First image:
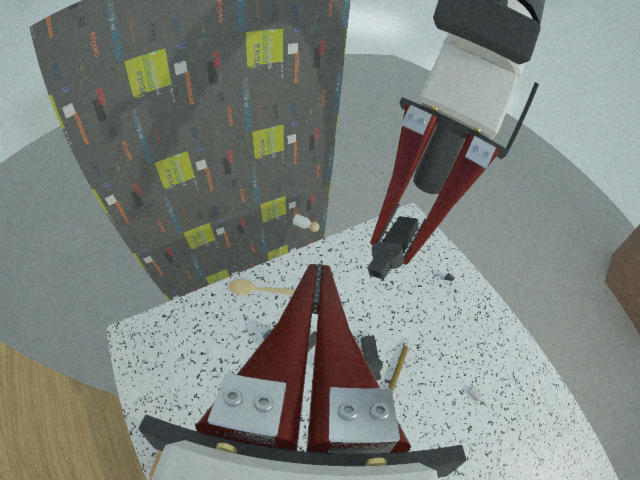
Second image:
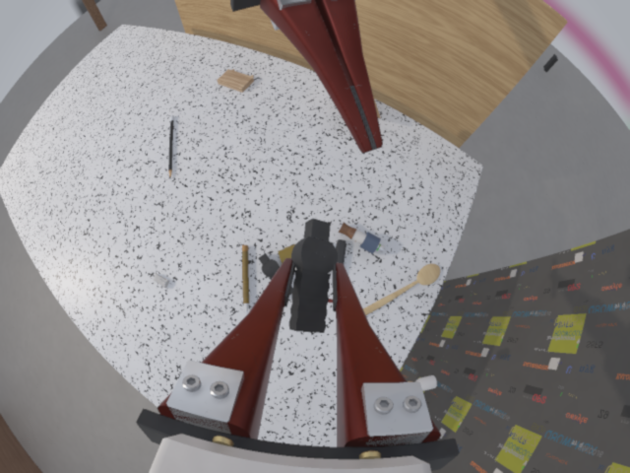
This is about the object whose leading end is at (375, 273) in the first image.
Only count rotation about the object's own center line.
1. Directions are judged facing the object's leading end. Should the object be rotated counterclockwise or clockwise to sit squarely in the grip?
Clockwise
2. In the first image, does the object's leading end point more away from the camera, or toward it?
Toward
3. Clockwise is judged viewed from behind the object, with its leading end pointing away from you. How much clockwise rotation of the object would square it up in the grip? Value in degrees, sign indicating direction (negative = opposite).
-28
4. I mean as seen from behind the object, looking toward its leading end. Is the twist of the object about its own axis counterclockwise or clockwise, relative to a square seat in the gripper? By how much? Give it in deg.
28° clockwise
